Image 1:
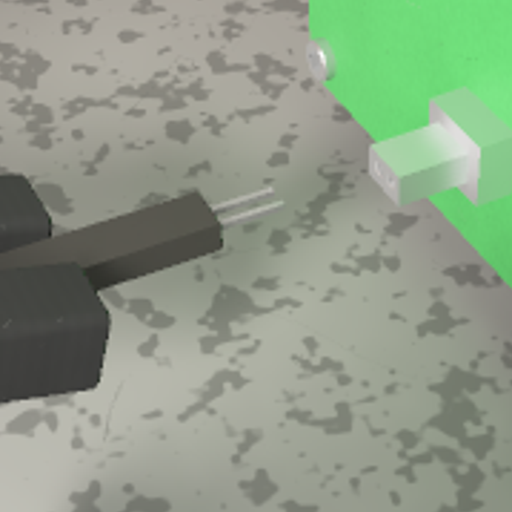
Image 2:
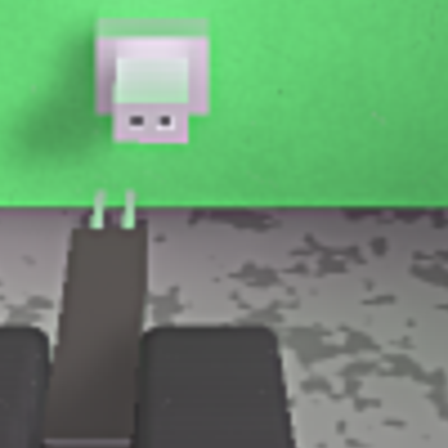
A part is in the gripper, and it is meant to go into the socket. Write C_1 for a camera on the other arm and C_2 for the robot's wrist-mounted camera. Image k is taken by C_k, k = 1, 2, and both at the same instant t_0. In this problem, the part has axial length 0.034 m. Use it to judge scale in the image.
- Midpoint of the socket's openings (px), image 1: (384, 175)
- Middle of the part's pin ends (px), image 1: (278, 198)
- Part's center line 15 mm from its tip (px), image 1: (148, 240)
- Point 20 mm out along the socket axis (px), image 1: (216, 233)
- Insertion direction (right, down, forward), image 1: [0.89, -0.33, 0.33]
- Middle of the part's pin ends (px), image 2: (115, 195)
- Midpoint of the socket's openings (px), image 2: (150, 122)
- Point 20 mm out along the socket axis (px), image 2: (146, 245)
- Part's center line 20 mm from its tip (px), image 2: (100, 336)
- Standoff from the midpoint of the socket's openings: 12 mm
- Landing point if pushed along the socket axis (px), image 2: (120, 127)
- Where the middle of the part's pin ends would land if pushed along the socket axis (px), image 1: (371, 166)
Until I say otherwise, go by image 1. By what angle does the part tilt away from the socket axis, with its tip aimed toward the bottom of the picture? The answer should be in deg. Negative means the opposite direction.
1
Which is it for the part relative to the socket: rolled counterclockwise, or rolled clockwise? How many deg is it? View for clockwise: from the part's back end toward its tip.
Can't tell exactly from this view: somewhere between 7° clockwise and 24° counterclockwise. A closer look or another angle would help.
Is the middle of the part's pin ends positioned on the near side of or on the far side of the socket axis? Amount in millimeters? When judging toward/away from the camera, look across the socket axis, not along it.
2 mm to the far side
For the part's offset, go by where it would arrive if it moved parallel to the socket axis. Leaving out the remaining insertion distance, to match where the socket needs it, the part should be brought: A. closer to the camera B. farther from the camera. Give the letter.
A
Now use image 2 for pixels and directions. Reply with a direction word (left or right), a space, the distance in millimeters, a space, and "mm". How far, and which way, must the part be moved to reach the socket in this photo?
right 3 mm
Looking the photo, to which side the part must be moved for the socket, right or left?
Right
